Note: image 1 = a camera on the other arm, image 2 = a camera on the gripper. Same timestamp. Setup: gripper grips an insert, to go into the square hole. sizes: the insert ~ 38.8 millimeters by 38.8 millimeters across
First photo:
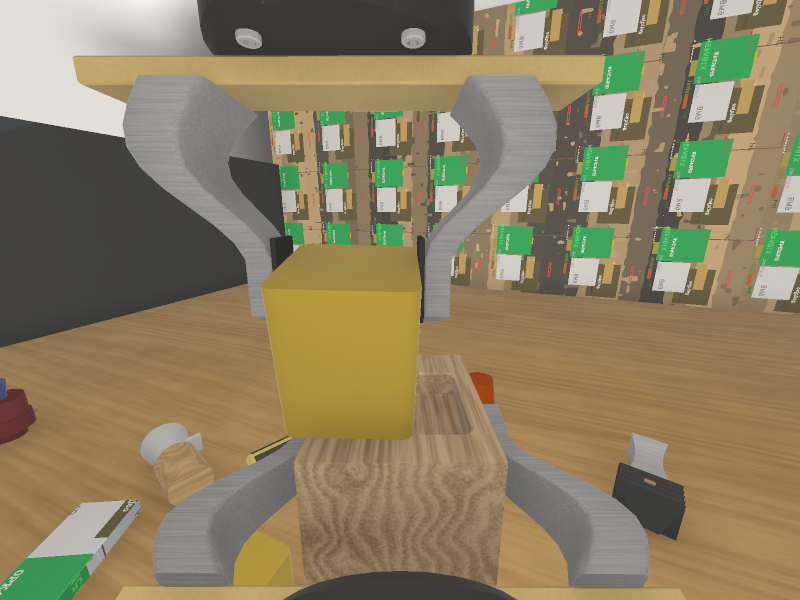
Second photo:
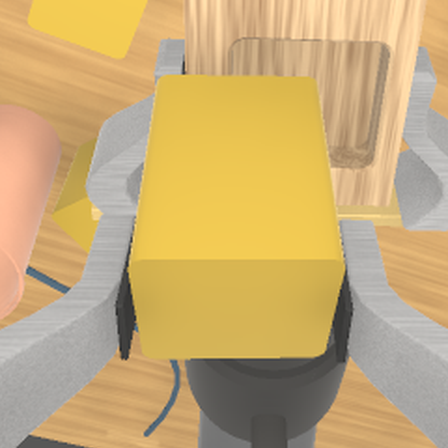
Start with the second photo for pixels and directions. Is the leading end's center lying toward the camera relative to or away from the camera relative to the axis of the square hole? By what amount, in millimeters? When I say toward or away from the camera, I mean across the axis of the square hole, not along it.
2.7 mm away

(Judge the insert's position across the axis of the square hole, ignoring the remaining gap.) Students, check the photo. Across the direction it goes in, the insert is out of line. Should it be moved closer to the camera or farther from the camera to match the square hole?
Closer

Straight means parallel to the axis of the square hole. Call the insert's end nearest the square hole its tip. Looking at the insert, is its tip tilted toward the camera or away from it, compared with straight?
toward

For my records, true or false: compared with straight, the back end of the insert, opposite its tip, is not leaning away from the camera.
False

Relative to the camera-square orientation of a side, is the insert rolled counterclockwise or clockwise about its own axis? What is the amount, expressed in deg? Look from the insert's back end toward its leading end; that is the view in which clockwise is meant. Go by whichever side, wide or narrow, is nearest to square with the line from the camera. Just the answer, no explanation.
1.0° clockwise
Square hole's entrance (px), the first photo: (407, 398)
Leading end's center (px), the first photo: (356, 393)
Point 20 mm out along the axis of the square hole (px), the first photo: (408, 346)
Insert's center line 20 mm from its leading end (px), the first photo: (354, 345)
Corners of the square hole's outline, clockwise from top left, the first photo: (360, 373), (453, 373), (473, 432), (344, 432)
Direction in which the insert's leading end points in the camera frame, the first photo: [-0.02, 0.90, 0.43]
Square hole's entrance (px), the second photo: (306, 109)
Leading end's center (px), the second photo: (236, 131)
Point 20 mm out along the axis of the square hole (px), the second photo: (313, 158)
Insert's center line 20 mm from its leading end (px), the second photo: (236, 196)
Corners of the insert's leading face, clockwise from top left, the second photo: (155, 74), (319, 76), (305, 179), (164, 178)
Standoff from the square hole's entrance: 4.3 mm
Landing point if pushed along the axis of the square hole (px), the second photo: (236, 121)
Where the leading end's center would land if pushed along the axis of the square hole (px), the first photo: (356, 404)

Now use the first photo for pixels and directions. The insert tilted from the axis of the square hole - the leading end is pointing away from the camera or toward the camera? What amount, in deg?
11.3° away

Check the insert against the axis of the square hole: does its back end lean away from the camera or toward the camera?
Toward

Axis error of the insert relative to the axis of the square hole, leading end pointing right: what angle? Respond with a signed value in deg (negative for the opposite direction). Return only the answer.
-0.7
